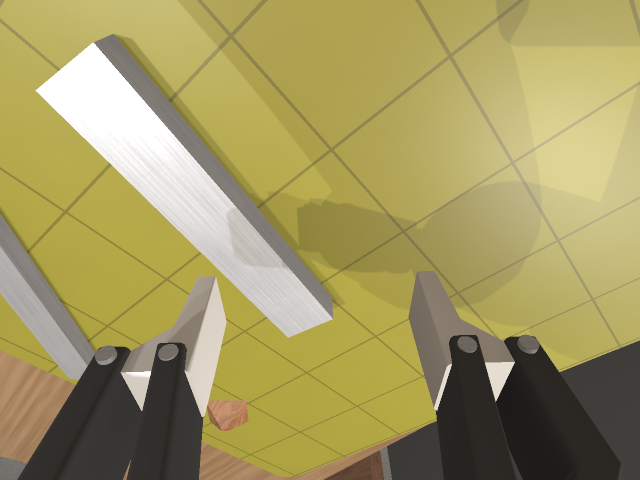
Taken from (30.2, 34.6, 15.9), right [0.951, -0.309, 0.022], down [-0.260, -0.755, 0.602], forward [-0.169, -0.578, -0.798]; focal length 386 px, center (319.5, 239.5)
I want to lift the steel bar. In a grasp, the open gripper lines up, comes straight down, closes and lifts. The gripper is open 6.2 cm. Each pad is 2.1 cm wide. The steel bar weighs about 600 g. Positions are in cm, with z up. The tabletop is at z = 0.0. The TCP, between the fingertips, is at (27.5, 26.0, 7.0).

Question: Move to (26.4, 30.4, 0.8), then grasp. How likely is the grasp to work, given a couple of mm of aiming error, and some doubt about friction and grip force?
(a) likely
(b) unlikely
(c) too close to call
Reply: b
